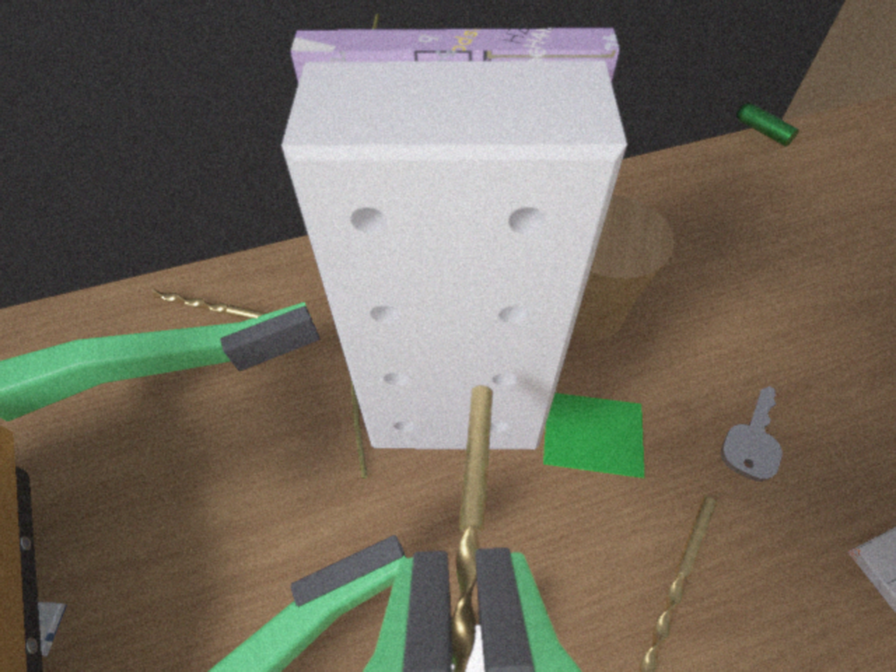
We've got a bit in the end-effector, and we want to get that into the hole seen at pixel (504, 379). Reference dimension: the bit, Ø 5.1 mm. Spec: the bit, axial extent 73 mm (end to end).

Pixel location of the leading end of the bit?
(482, 389)
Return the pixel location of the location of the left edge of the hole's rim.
(492, 380)
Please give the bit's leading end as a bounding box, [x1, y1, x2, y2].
[473, 384, 491, 393]
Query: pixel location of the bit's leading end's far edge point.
(482, 393)
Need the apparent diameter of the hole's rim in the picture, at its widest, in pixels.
25
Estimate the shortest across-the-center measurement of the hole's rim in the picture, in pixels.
13
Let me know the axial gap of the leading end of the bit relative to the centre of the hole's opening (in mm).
10.6
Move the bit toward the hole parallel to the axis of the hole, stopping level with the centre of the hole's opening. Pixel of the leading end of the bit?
(481, 351)
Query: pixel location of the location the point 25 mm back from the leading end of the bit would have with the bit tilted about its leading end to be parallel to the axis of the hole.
(485, 494)
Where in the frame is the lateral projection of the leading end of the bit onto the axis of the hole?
(506, 415)
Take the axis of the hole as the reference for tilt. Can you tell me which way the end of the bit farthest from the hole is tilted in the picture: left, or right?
Left
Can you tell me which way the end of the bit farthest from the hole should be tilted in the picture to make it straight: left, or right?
Right
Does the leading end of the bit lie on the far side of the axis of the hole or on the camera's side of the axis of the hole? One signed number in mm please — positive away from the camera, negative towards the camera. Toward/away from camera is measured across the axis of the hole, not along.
-14.1
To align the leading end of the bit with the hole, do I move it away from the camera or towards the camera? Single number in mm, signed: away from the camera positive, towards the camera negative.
14.1
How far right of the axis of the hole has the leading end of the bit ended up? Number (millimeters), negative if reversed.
-5.6
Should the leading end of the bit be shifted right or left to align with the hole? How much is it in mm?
5.6 mm right
